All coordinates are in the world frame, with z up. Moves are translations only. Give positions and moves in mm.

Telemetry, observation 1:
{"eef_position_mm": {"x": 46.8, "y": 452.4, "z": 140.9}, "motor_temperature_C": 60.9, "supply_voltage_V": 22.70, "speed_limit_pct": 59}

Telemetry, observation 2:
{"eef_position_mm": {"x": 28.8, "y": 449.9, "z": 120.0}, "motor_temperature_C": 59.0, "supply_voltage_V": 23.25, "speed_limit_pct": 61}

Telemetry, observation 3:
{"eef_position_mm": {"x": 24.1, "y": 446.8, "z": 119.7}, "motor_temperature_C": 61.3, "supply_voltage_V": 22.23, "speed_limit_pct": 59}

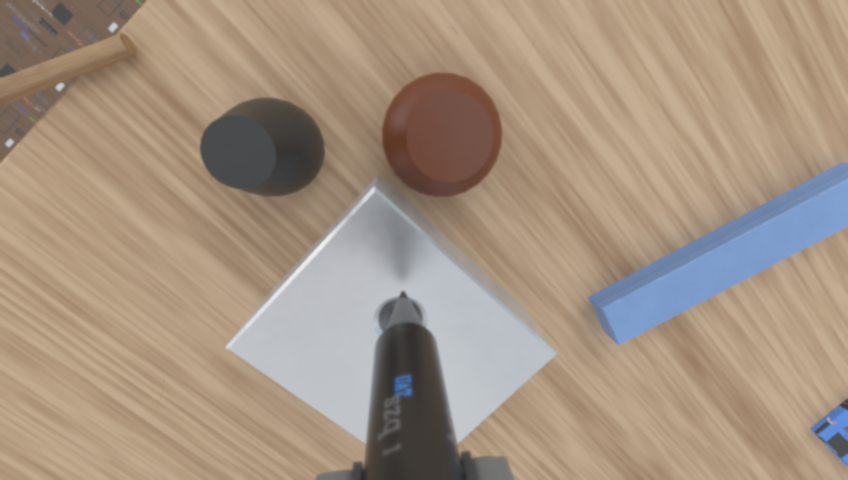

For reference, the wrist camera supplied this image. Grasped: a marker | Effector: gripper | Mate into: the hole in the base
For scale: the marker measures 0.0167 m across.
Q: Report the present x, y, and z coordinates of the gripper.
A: {"x": 24.1, "y": 446.8, "z": 119.7}

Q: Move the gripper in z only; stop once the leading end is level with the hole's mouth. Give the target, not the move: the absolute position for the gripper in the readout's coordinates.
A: {"x": 24.1, "y": 446.8, "z": 113.6}

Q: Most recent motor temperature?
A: 61.3 C

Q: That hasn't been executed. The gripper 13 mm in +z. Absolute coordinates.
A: {"x": 24.1, "y": 446.8, "z": 132.7}
